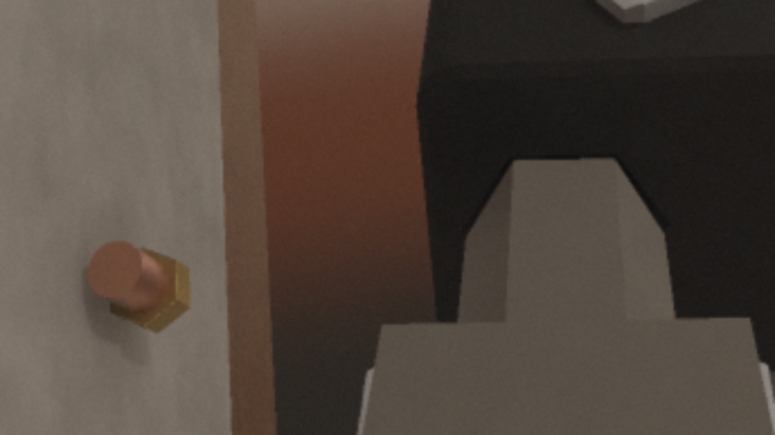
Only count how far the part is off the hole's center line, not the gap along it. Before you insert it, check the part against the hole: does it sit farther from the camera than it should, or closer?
Closer

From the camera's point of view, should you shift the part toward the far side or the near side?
The far side

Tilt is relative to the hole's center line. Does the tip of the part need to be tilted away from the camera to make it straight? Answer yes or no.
no

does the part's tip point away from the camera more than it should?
yes

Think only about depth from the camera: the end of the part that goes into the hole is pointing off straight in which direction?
Away from the camera
